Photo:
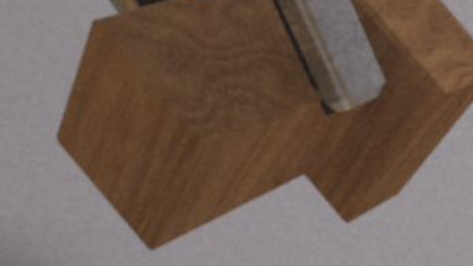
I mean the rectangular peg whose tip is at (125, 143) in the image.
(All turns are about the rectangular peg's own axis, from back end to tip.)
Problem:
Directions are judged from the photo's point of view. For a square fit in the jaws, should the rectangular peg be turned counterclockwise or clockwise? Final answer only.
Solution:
clockwise
